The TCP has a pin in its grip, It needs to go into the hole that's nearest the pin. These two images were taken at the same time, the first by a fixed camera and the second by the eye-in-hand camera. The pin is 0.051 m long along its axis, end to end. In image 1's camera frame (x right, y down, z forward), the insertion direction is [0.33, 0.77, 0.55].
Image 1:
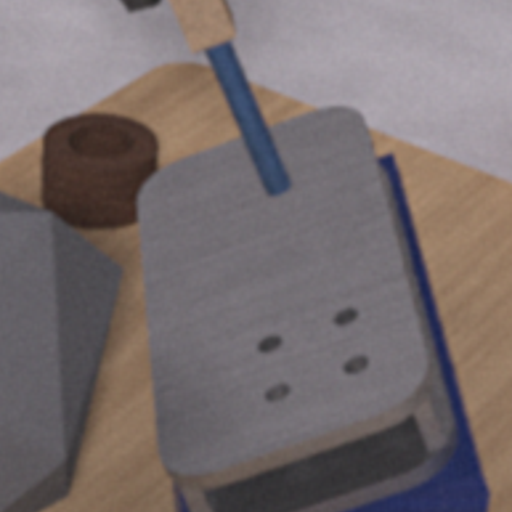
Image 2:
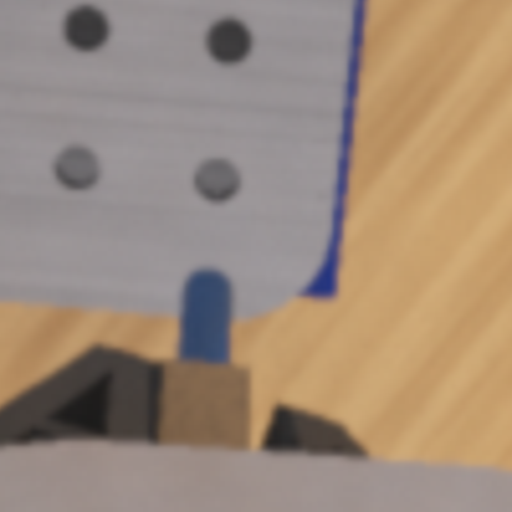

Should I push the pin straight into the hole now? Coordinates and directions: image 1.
Yes. It's lined up and straight, so guide it straight in.
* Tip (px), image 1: (278, 187)
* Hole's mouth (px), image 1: (356, 364)
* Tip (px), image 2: (207, 291)
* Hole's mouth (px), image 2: (217, 180)
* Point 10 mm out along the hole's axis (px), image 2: (215, 207)
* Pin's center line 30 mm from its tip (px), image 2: (199, 413)
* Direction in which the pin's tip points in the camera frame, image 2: [-0.01, -0.36, 0.93]
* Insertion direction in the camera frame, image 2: [0.00, -0.36, 0.93]
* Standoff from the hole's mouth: 3.67 cm
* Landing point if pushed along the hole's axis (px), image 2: (217, 179)
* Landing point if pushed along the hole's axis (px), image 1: (355, 364)
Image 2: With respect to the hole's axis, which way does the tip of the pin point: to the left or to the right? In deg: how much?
0°
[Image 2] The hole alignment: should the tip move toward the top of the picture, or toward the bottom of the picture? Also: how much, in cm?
Down, 0.01 cm
